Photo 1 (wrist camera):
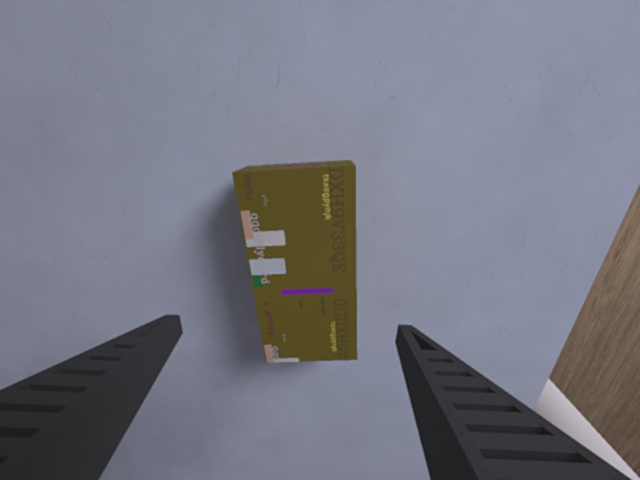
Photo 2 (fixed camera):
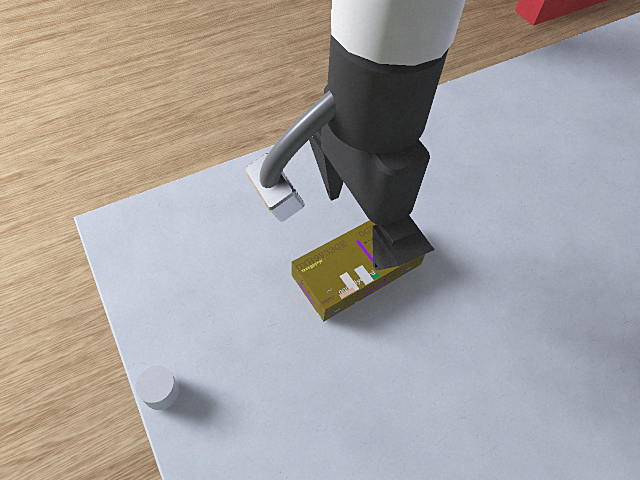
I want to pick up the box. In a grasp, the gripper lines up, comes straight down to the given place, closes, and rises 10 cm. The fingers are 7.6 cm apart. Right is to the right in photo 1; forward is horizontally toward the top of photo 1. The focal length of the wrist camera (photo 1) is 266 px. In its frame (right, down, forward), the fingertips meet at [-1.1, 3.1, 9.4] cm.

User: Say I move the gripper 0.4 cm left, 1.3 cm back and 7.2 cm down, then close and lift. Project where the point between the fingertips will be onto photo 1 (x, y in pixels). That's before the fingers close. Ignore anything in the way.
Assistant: [298, 266]

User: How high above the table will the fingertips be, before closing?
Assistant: 1.2 cm

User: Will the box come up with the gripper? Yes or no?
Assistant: Yes
